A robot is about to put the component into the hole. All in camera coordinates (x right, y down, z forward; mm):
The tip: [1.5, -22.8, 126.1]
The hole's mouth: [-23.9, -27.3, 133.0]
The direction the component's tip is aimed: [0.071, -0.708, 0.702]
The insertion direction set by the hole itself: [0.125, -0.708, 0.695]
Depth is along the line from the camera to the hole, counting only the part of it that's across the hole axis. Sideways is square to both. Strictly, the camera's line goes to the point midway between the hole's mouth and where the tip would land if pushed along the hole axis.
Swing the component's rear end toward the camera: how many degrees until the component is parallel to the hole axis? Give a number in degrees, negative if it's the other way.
-1.2

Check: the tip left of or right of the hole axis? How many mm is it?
right, 24.4 mm

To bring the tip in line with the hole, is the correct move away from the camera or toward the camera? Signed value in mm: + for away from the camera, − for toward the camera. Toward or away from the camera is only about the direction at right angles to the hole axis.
+9.8

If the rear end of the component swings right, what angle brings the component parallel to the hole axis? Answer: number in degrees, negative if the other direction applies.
-2.9
